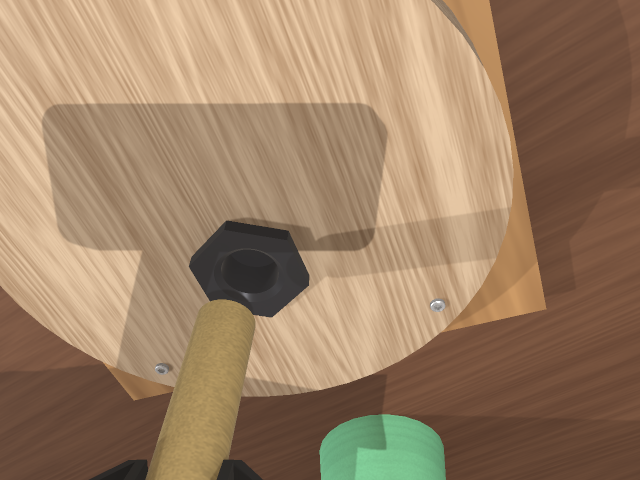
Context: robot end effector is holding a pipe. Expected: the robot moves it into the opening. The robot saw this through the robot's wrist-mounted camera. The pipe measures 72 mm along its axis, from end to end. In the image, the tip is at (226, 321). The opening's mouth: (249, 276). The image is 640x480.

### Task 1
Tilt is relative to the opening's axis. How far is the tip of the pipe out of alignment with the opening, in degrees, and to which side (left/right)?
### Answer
2 degrees, right

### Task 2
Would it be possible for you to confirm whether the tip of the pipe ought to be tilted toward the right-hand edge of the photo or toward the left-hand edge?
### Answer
It ought to be tilted toward the left-hand edge.

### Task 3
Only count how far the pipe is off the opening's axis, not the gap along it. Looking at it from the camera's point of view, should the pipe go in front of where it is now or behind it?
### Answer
front

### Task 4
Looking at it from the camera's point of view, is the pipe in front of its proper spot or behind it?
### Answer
behind
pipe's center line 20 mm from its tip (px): (210, 384)
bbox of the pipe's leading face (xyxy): [197, 299, 255, 341]
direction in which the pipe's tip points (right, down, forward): [0.06, -0.60, 0.80]
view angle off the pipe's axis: 46°
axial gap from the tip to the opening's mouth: 16 mm
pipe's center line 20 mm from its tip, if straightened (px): (213, 385)
